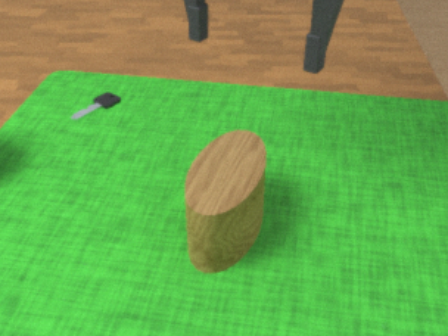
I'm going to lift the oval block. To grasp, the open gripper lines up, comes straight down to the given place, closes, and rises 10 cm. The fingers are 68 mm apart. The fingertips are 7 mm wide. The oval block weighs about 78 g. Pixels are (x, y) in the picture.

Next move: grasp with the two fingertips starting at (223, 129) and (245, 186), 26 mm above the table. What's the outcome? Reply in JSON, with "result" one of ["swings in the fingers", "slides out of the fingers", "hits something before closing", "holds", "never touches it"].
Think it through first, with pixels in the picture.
Way in: a finger hits the oval block at (254, 162).
Answer: {"result": "hits something before closing"}
